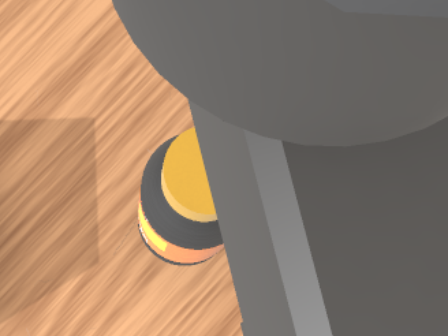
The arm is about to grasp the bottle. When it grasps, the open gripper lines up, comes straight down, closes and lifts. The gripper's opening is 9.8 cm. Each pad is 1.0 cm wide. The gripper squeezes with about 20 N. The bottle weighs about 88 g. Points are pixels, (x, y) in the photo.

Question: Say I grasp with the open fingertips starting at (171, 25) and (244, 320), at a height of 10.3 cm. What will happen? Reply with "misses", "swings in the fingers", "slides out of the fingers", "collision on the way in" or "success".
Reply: success
